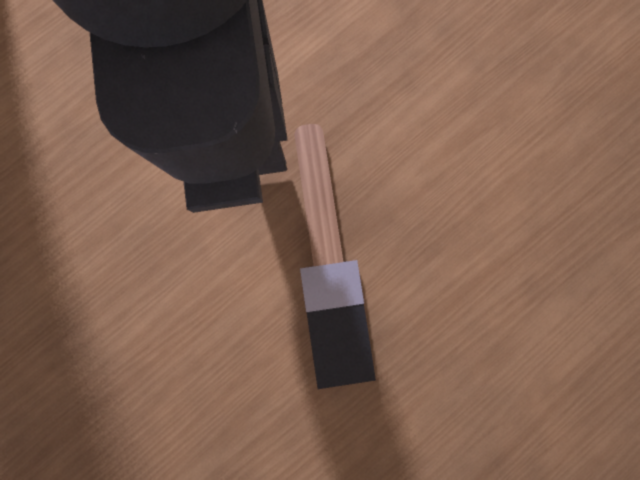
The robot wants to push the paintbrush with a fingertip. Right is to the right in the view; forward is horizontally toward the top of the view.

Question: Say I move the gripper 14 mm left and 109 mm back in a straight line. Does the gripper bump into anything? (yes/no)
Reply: no
